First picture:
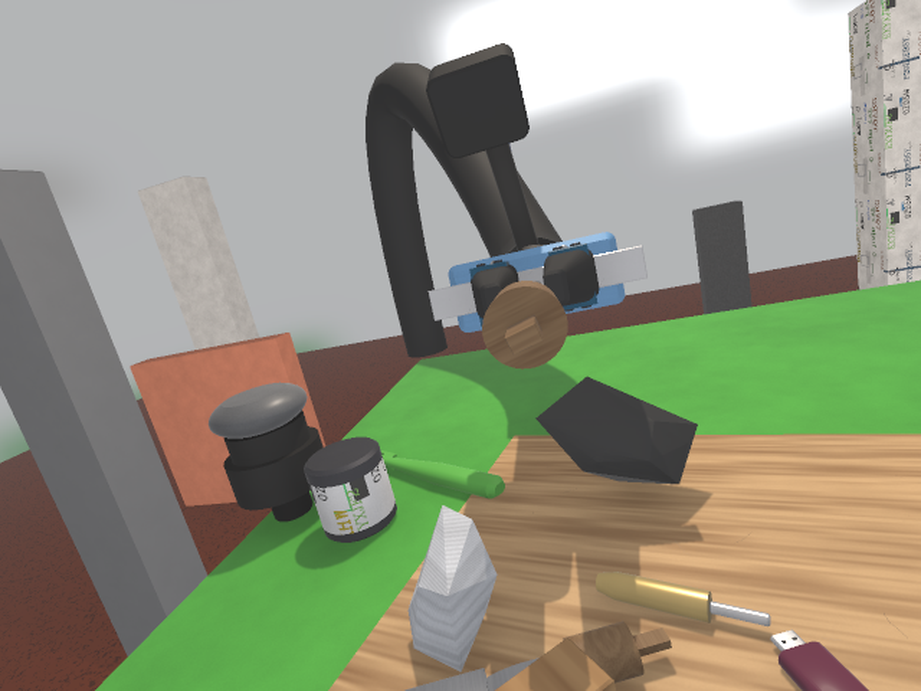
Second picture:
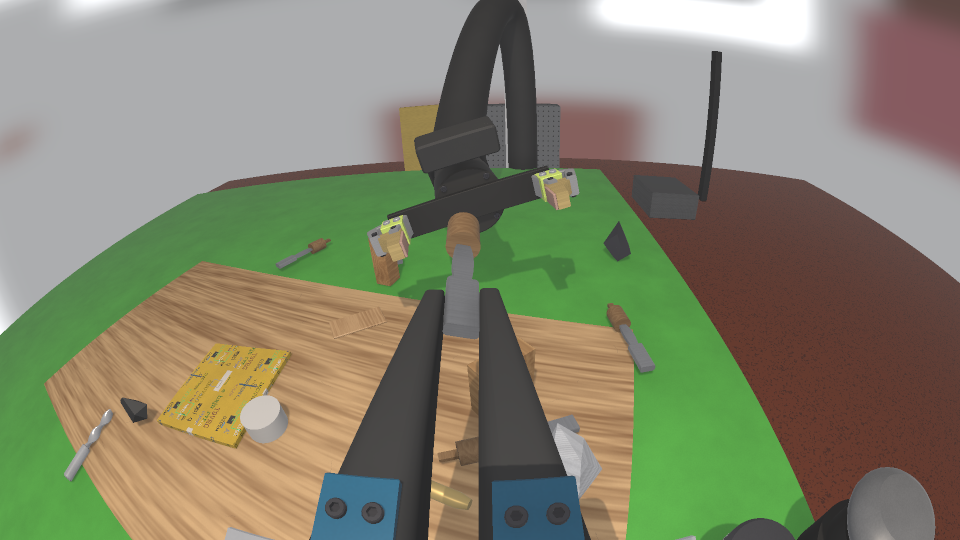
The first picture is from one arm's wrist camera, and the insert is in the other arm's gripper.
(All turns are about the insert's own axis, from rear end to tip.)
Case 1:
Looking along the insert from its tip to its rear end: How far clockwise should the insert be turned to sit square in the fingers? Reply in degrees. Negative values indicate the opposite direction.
15
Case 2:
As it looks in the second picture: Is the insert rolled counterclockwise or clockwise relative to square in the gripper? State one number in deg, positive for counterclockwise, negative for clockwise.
-15
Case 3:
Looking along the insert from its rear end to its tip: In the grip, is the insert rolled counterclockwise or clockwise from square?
clockwise
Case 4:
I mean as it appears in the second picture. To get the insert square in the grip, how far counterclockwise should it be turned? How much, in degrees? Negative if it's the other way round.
15
